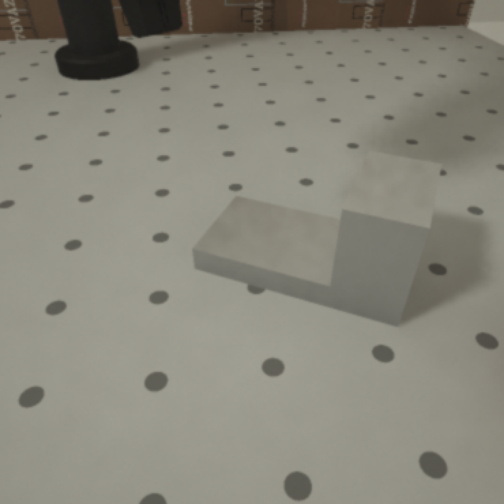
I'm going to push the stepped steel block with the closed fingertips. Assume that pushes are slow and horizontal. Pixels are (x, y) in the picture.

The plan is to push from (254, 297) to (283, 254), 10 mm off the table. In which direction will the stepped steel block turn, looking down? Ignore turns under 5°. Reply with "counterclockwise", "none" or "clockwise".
clockwise
